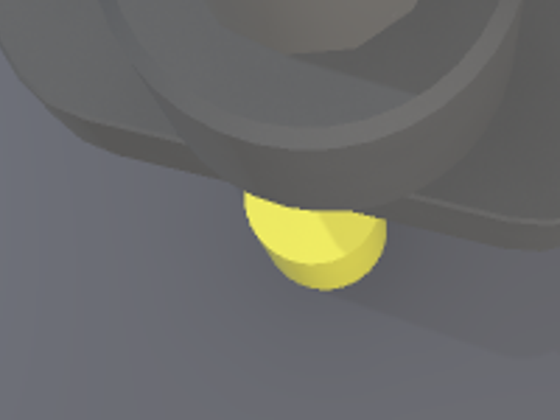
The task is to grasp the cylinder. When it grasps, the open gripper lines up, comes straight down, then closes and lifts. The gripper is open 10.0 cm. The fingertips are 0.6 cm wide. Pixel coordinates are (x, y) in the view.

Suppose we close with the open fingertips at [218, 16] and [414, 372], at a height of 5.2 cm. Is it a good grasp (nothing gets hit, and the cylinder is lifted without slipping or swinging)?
No.
